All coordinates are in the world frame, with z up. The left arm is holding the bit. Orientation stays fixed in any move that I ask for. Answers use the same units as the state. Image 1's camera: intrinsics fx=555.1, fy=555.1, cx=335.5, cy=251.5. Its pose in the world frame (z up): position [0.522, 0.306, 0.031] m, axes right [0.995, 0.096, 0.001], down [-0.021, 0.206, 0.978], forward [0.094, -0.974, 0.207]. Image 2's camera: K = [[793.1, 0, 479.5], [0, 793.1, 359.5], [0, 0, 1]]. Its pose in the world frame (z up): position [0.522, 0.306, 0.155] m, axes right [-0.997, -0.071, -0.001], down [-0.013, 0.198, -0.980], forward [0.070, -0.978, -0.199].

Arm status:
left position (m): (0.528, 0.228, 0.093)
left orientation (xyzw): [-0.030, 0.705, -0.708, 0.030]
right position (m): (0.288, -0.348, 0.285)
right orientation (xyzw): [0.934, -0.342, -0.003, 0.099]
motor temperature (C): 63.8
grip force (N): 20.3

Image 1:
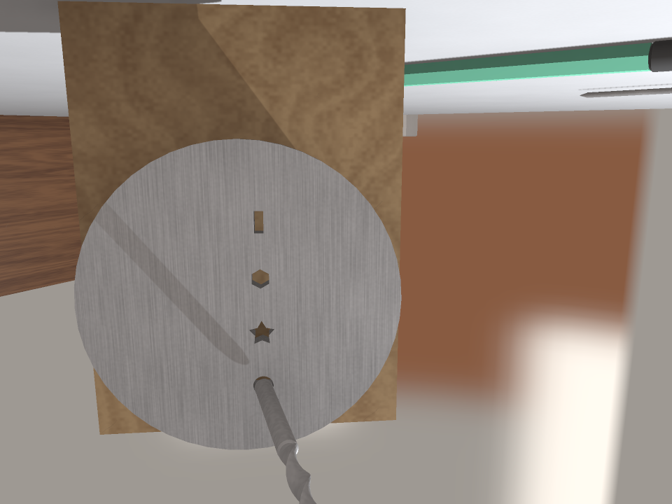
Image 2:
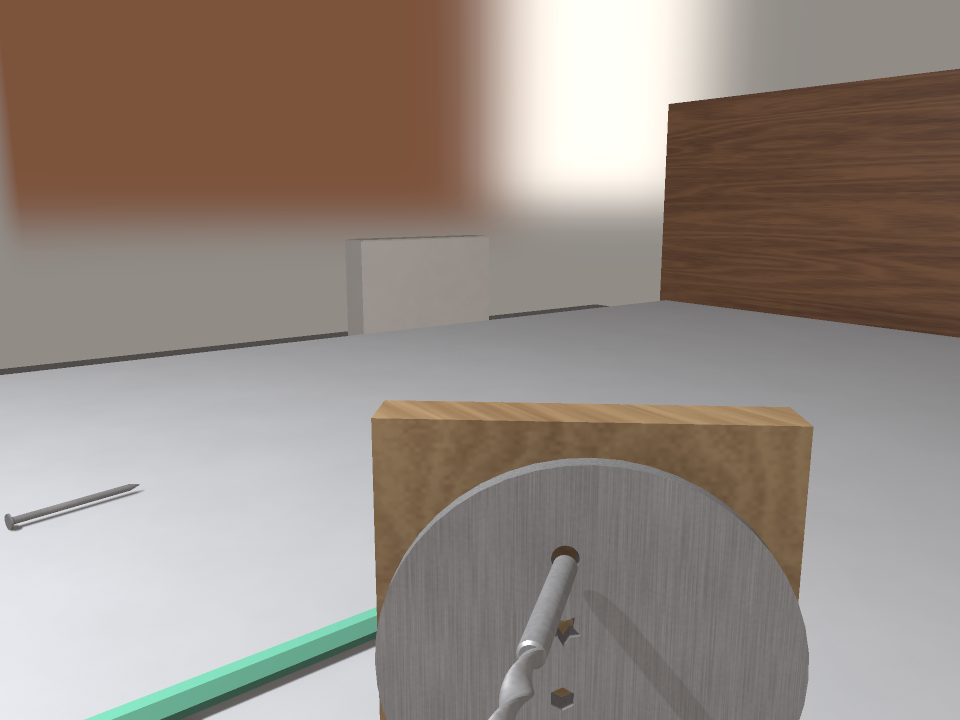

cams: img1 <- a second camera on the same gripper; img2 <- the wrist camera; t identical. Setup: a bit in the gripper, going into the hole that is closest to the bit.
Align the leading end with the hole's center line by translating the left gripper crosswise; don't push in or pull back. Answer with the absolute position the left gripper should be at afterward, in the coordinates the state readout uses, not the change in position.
(0.528, 0.228, 0.094)
